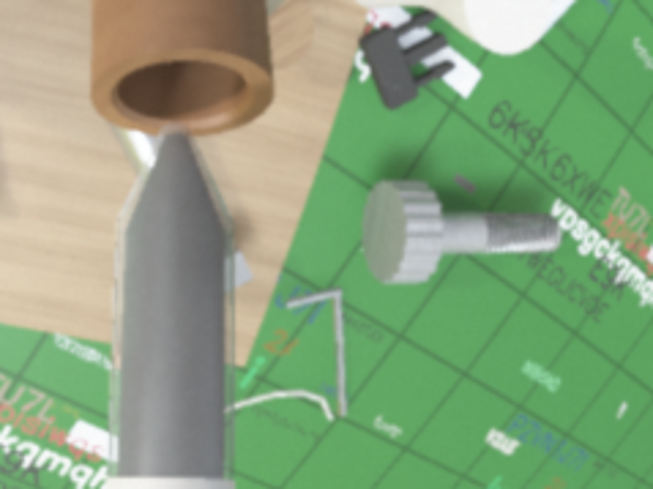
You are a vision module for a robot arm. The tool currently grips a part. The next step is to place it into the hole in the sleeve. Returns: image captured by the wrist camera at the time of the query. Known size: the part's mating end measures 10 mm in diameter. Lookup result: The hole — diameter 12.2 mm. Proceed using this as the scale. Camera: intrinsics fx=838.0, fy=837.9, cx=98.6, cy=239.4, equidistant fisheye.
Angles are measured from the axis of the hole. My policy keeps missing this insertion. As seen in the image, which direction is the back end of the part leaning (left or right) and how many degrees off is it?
Left, 2 degrees
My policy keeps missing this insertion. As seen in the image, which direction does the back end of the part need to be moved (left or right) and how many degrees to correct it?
Right, 2 degrees
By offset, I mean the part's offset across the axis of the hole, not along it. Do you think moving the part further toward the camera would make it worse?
Yes
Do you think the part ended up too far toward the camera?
Yes
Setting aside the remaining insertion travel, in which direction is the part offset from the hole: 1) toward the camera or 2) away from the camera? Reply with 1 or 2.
1
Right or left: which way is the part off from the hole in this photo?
It's off to the left.
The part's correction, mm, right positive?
0.7 mm
